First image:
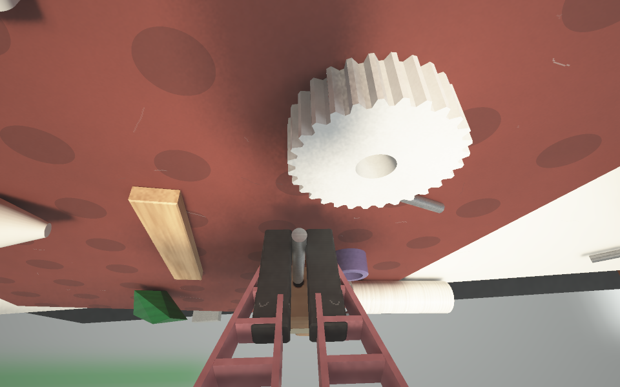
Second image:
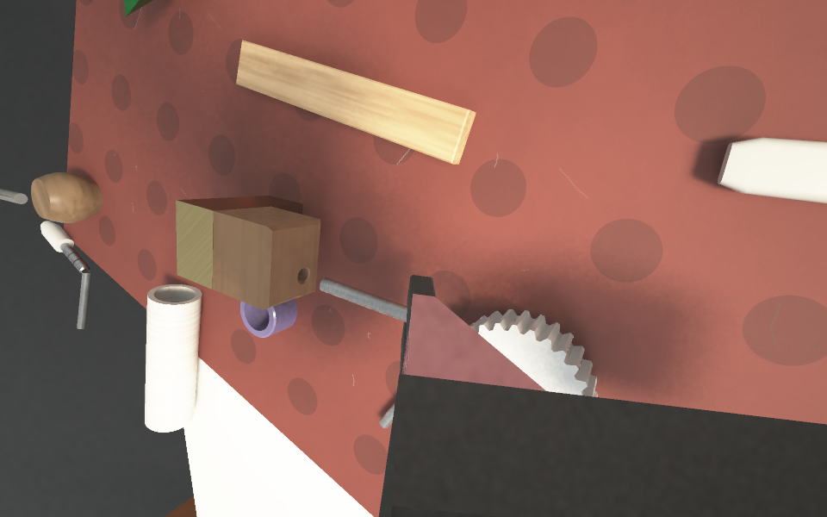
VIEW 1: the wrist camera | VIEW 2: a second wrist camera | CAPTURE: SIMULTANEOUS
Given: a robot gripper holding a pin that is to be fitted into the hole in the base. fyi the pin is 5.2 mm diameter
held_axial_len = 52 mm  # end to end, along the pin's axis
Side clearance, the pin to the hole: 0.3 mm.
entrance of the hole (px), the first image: (298, 281)
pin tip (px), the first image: (297, 278)
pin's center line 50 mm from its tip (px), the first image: (299, 237)
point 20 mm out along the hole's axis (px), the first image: (298, 269)
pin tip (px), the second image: (324, 284)
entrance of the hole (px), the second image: (303, 275)
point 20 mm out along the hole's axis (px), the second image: (344, 289)
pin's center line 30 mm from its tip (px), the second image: (391, 308)
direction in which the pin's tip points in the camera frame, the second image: [-0.87, -0.26, 0.42]
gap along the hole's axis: 11.7 mm
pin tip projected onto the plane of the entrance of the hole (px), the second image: (300, 276)
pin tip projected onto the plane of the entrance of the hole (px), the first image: (298, 284)
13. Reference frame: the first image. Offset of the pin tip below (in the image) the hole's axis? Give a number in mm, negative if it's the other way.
+1.8
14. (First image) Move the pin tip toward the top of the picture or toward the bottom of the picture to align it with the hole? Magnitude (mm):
up, 1.8 mm
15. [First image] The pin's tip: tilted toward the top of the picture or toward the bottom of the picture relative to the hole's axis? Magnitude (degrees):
0 deg
